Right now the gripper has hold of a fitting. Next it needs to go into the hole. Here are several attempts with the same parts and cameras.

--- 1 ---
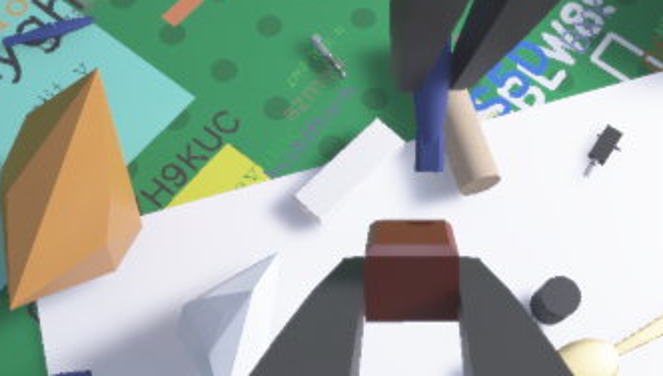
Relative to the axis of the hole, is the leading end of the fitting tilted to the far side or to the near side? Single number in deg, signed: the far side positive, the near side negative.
-7

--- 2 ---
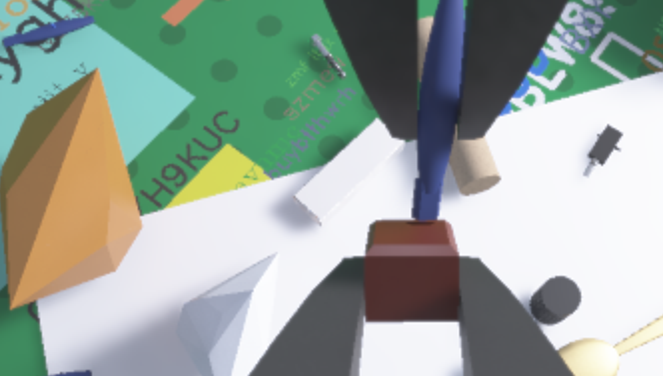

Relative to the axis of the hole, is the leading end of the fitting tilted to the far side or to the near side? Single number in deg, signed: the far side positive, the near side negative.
+7
